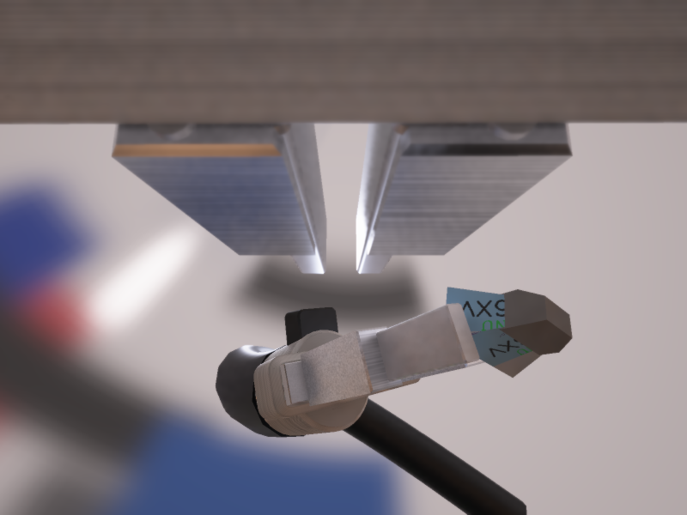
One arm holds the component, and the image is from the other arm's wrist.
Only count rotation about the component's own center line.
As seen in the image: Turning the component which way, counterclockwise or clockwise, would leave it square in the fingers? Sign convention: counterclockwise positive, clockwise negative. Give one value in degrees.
28.6
